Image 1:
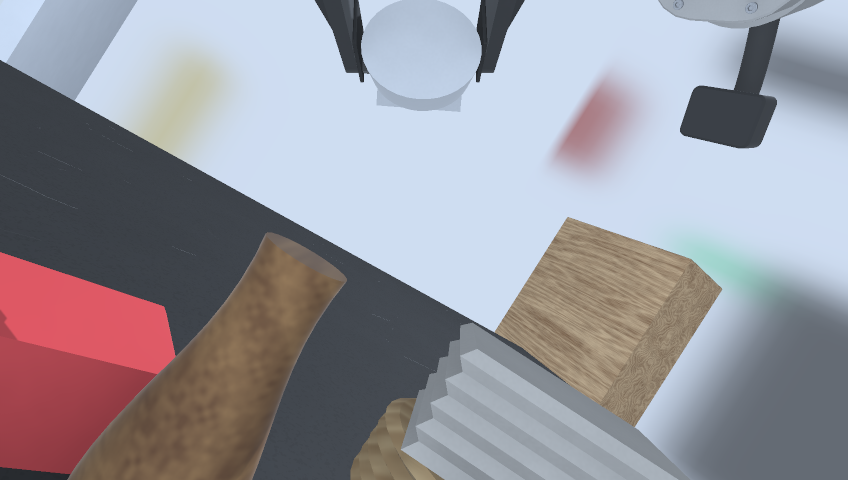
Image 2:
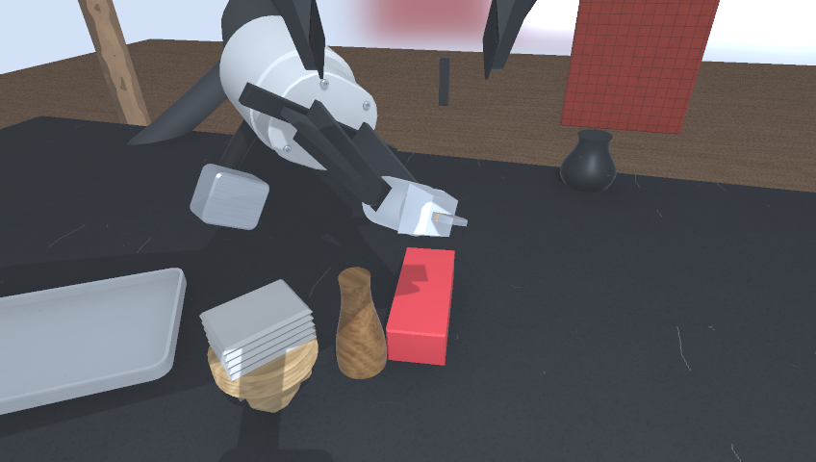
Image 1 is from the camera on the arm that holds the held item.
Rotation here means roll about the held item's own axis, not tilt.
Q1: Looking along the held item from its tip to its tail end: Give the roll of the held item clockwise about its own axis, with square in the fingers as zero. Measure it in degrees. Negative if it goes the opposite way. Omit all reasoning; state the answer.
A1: -4
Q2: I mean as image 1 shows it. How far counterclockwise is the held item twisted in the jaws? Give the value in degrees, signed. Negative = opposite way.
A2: -4
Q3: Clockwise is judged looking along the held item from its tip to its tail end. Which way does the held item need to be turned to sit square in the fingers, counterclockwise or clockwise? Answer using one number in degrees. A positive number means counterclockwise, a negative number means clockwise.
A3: -4
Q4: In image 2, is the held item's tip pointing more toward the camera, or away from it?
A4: toward
